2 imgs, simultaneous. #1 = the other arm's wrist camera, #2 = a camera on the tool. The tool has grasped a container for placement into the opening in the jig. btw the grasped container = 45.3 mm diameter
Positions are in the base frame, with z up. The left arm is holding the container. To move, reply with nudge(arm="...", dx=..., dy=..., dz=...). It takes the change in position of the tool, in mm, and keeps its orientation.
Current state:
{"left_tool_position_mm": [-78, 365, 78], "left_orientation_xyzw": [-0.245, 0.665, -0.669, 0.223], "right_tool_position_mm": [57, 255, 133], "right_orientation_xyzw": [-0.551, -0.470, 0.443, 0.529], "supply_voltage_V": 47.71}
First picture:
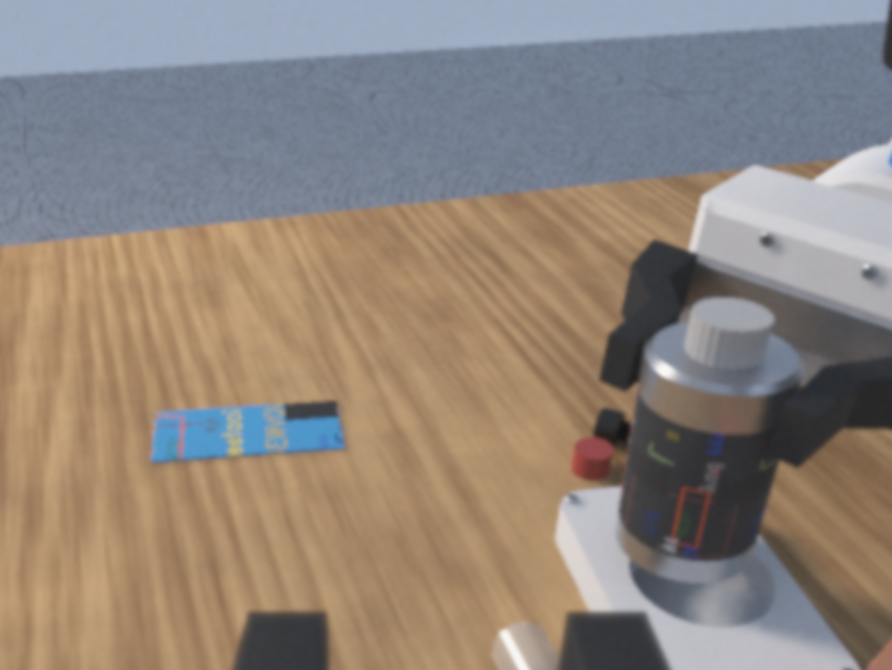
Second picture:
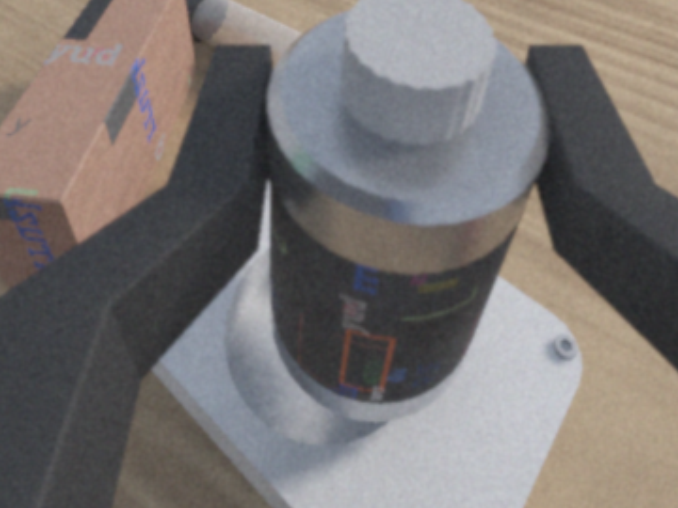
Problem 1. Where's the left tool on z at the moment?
78
